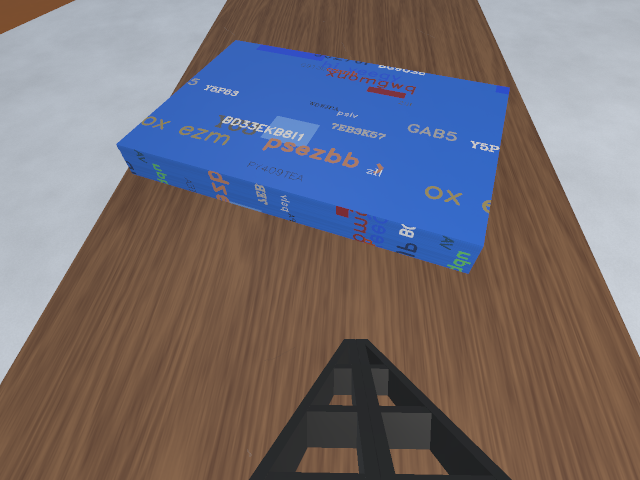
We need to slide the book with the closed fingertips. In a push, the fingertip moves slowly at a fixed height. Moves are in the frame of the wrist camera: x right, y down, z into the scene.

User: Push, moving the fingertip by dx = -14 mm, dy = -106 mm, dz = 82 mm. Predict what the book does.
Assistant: It slides along with almost no turn.

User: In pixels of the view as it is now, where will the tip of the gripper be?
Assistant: [320, 135]
